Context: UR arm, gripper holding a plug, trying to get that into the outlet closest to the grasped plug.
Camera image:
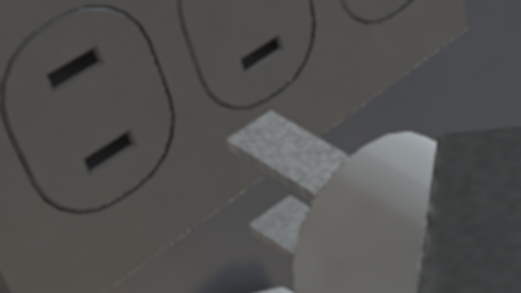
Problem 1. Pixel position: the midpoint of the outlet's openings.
(93, 111)
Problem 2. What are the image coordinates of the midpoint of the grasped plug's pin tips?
(258, 172)
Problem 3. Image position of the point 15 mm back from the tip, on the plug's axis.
(350, 229)
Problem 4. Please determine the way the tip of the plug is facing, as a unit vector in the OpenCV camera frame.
[-0.77, -0.41, 0.49]
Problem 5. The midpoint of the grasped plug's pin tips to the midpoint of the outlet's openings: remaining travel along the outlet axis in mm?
29.1 mm
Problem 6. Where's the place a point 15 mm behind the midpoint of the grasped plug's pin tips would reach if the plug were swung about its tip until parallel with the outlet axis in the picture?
(351, 213)
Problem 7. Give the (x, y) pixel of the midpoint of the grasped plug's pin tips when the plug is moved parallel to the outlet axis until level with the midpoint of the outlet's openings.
(106, 104)
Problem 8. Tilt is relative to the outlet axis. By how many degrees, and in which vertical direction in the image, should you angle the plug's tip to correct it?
6° down
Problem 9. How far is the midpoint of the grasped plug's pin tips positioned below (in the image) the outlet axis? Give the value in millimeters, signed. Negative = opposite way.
-1.6
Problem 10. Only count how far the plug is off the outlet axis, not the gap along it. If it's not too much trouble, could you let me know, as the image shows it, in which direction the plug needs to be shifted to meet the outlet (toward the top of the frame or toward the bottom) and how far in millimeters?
Toward the bottom of the frame, 1.6 mm
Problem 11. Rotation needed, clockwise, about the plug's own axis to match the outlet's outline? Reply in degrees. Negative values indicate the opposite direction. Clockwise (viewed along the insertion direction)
0
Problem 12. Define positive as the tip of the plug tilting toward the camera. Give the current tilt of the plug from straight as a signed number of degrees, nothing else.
4
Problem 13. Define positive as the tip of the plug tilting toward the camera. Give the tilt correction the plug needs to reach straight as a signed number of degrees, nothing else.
-4
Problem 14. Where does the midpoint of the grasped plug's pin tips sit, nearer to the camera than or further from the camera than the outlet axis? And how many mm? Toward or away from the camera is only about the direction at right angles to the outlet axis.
1.2 mm further
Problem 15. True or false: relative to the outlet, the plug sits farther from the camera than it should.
True
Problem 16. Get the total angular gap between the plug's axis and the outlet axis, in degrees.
7
